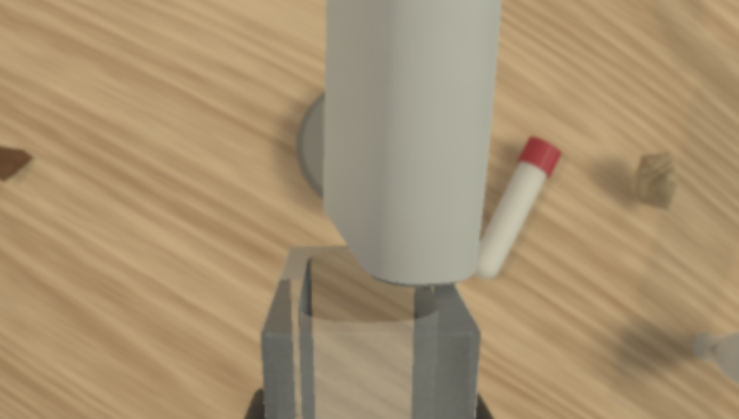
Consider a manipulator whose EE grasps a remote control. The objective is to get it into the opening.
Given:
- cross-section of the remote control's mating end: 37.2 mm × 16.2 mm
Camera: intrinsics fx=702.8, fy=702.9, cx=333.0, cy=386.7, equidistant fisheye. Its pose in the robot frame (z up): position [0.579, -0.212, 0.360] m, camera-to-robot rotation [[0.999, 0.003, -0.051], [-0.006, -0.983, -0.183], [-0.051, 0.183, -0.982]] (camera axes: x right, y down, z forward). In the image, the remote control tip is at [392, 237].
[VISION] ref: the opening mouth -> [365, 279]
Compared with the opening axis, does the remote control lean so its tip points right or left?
left
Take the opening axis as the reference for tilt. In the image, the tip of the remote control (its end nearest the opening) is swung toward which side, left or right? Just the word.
left
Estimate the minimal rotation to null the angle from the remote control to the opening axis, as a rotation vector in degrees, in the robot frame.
[-10, -1, 2]
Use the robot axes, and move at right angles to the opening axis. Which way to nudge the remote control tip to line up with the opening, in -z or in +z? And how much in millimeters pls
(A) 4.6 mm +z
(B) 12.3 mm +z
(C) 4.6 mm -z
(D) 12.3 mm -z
B
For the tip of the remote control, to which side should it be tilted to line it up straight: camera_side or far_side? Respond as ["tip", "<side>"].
["tip", "camera_side"]
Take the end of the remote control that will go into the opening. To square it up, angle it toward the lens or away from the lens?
Toward the lens
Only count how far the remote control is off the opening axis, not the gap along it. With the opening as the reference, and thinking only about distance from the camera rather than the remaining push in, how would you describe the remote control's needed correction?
Closer to the camera
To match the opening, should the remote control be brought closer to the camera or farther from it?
Closer
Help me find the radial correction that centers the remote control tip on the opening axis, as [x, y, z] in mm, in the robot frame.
[-4.0, -2.8, 12.3]
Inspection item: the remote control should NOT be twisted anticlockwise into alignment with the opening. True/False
True
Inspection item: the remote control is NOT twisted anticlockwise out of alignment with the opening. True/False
False
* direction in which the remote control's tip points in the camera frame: [-0.02, 0.84, 0.55]
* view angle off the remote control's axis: 69.1°
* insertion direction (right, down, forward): [0.02, 0.92, 0.40]
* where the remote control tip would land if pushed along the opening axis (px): [392, 258]
